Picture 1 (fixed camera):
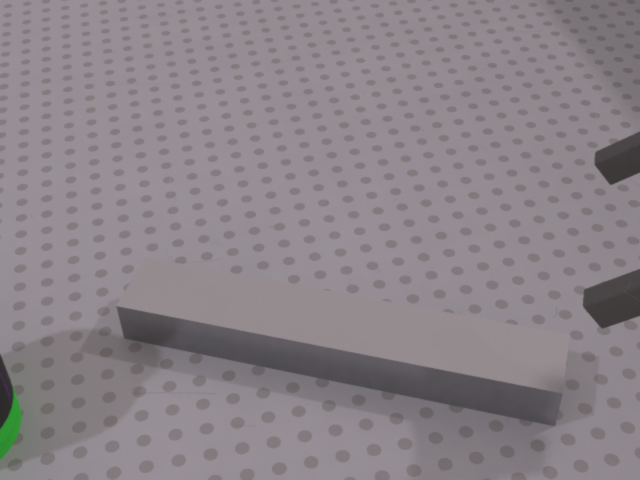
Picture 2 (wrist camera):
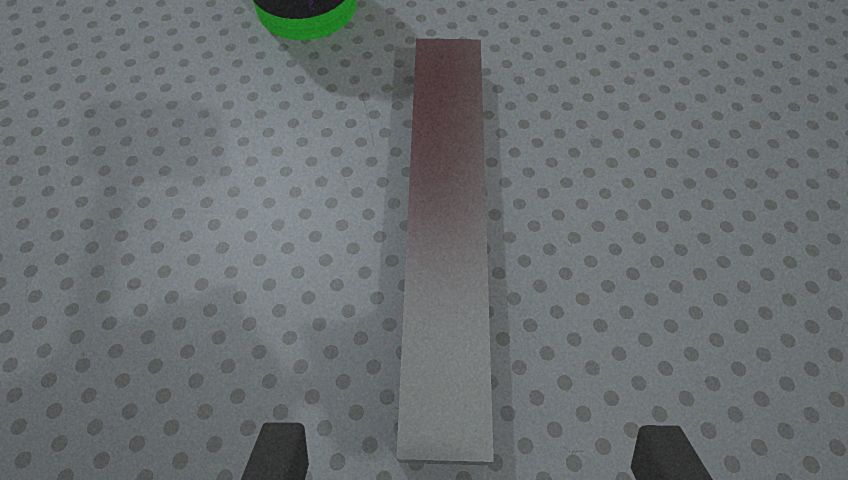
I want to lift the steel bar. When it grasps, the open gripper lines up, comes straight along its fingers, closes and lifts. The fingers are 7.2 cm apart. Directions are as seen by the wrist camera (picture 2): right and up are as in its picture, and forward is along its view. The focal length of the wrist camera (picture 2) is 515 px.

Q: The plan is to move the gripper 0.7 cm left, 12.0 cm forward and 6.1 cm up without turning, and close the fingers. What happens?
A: It's held firmly, and lifts cleanly.

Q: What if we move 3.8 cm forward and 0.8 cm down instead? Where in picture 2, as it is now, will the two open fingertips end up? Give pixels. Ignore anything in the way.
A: (336, 421) and (581, 423)

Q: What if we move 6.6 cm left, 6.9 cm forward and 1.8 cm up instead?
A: (165, 317) and (368, 318)

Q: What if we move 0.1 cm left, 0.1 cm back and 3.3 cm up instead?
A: (300, 295) and (630, 297)

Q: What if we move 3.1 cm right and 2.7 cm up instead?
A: (446, 322) and (772, 325)
